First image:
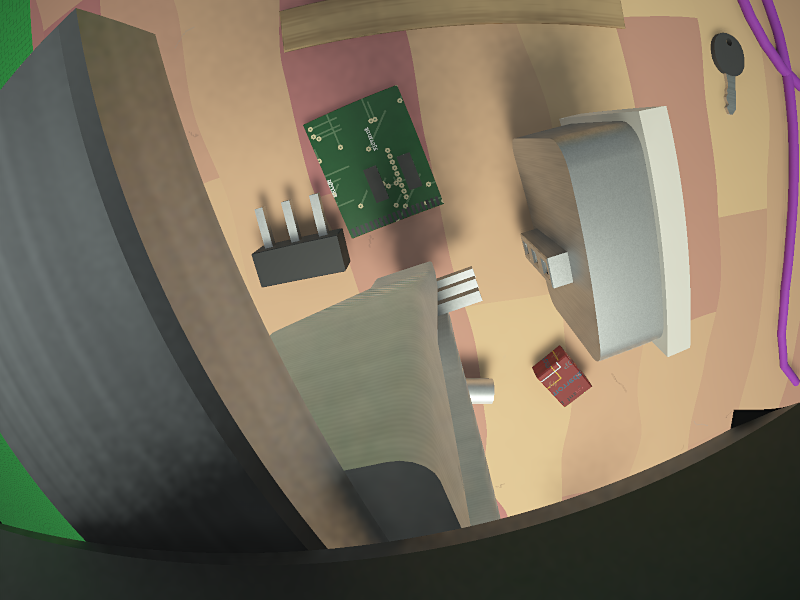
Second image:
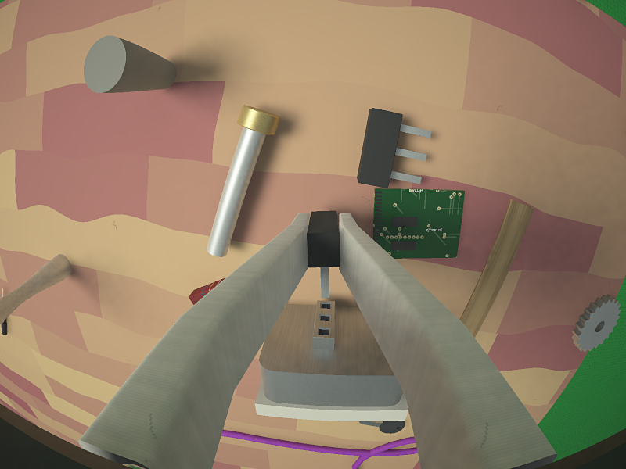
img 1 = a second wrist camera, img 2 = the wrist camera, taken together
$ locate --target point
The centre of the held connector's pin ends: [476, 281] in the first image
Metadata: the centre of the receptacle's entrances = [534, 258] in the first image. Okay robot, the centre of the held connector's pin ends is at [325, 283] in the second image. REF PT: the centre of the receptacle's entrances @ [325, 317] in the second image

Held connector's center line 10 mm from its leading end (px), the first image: [450, 291]
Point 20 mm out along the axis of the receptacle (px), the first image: [483, 274]
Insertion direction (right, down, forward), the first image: [0.94, -0.30, -0.15]
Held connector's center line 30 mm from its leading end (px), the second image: [323, 224]
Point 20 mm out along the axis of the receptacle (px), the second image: [326, 285]
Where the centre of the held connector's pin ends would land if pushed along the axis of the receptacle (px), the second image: [324, 322]
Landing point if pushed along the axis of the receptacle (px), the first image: [538, 262]
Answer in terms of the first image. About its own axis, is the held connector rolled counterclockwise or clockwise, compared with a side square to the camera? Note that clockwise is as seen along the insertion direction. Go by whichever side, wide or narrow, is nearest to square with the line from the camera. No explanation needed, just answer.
Clockwise
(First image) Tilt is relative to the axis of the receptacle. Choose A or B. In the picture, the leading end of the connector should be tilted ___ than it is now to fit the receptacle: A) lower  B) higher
A
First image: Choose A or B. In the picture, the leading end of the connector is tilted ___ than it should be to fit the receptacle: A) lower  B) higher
B
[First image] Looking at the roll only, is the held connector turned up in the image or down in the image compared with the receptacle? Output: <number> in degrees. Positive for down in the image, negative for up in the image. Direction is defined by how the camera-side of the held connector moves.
-2
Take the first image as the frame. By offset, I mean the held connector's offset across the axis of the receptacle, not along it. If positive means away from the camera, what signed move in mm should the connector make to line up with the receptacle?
+3.8 mm
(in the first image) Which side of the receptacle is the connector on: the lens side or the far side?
the lens side
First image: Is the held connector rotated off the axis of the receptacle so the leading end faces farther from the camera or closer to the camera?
Closer
